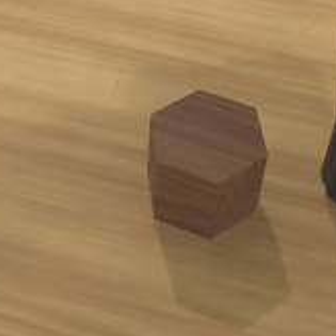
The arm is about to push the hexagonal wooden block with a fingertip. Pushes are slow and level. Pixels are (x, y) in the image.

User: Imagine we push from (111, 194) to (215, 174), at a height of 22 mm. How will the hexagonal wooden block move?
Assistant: It slides, and turns counterclockwise by about 40° (seen from above).
